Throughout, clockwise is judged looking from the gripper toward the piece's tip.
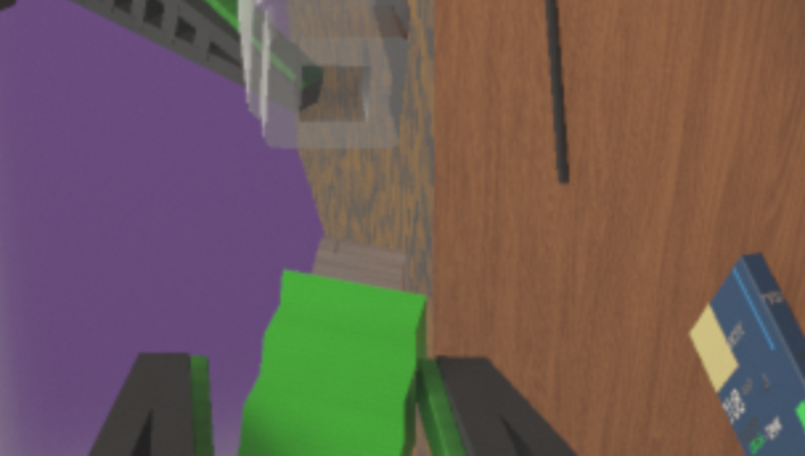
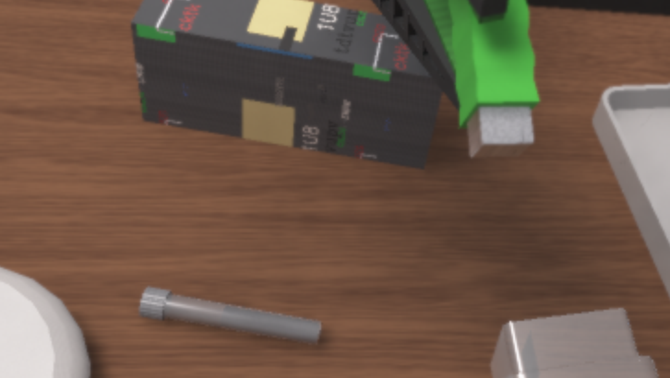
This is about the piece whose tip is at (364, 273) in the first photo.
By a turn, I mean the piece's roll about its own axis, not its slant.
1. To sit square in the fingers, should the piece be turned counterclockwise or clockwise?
Clockwise
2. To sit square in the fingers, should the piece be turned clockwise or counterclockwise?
Clockwise
